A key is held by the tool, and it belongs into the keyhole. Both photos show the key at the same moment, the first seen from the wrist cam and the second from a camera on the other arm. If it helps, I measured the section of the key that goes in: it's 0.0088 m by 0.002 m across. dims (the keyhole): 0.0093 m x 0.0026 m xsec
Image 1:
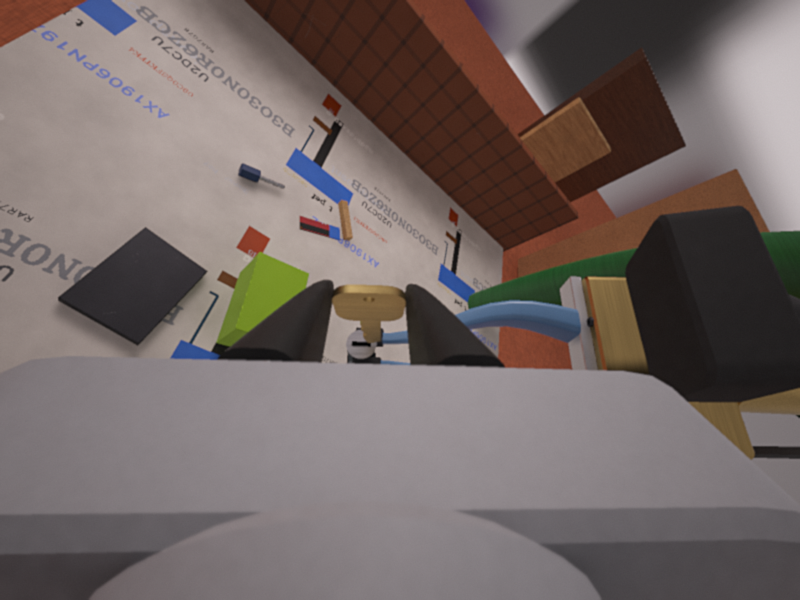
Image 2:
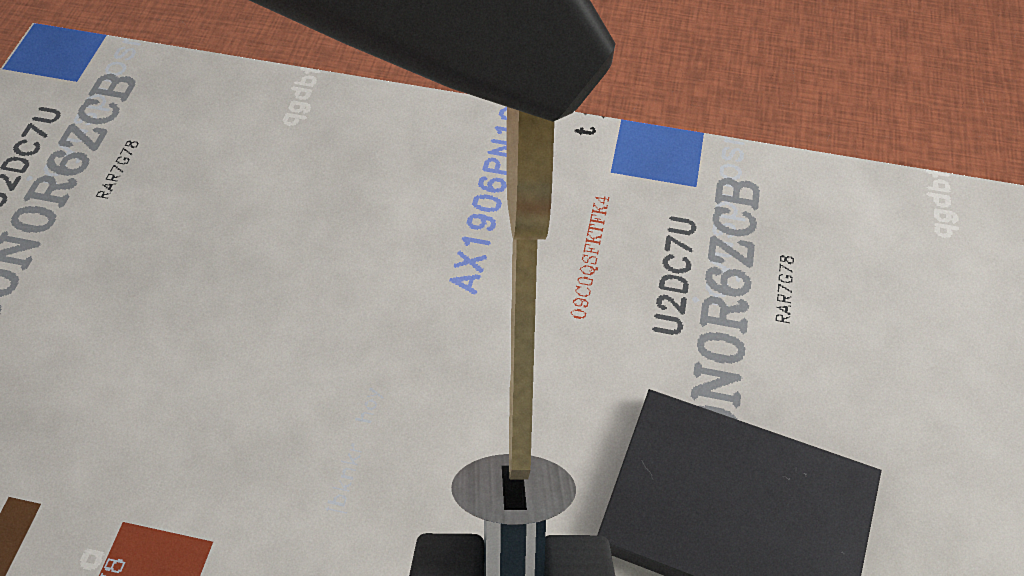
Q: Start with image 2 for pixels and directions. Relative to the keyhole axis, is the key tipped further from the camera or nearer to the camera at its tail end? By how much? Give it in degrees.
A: further, 2°
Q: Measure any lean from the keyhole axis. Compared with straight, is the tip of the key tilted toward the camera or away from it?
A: The tip is tilted 2° toward the camera.
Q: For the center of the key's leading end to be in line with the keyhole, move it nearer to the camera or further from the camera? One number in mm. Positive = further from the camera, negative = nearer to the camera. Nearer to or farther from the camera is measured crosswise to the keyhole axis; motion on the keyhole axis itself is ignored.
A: 4.6
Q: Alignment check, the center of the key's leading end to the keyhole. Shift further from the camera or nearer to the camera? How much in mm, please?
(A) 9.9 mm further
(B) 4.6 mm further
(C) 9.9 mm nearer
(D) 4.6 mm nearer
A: B
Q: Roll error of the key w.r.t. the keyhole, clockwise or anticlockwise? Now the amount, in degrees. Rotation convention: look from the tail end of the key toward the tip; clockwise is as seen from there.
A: 0°
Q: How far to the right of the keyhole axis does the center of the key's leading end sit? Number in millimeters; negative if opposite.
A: 0.5
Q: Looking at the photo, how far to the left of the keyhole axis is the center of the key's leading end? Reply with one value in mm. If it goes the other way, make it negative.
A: -0.5
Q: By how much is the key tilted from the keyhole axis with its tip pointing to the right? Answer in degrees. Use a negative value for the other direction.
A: 0
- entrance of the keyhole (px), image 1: [361, 343]
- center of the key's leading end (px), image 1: [371, 340]
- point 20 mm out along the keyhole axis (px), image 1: [361, 330]
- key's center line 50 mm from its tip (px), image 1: [369, 295]
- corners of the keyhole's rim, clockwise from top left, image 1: [351, 341], [370, 341], [370, 346], [351, 346]
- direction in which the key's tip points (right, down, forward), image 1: [-0.06, 0.42, 0.90]
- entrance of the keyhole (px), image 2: [513, 487]
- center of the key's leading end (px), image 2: [518, 473]
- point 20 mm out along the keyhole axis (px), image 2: [516, 333]
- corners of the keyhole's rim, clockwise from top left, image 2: [501, 466], [522, 465], [526, 510], [504, 510]
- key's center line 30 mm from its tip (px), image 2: [525, 213]
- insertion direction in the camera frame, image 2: [-0.02, 0.93, 0.37]
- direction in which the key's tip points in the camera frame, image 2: [-0.02, 0.94, 0.33]
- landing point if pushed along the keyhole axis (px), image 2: [517, 510]
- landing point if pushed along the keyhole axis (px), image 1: [370, 343]
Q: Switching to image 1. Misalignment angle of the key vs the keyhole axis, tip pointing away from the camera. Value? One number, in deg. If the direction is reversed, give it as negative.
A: 0
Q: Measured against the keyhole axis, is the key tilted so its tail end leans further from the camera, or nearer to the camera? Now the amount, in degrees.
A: 0°
